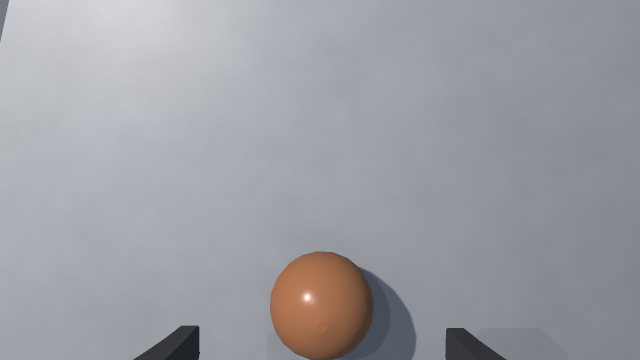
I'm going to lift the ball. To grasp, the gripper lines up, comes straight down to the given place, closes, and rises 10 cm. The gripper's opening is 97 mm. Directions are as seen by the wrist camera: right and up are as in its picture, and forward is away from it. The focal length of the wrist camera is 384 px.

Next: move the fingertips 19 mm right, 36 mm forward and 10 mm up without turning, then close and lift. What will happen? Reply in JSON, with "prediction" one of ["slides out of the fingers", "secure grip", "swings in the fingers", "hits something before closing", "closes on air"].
{"prediction": "secure grip"}

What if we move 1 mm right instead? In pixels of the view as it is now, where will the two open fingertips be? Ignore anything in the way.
[201, 340] and [447, 343]

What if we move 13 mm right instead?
[231, 340] and [477, 343]

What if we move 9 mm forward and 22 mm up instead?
[206, 279] and [438, 281]
